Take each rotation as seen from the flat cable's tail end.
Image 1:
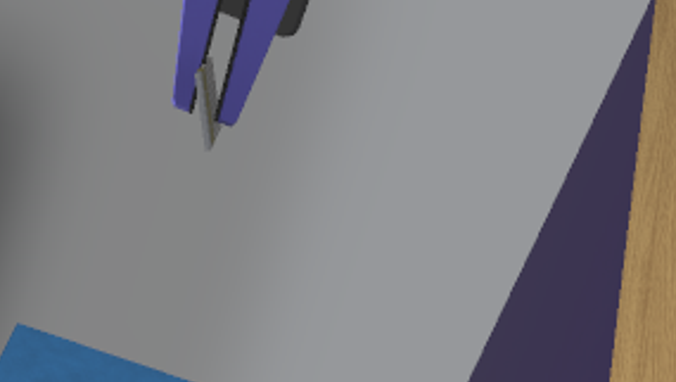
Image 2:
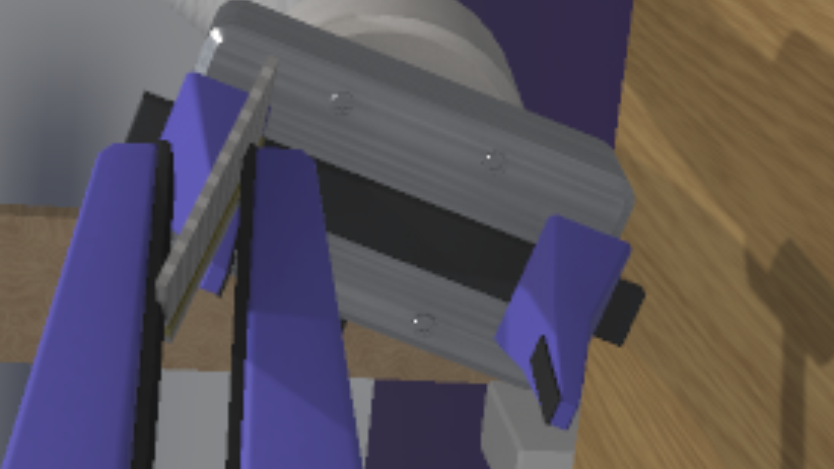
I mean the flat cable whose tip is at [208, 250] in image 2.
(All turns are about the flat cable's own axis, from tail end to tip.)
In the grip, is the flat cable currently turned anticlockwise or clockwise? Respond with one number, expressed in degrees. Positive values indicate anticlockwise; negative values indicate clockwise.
-24
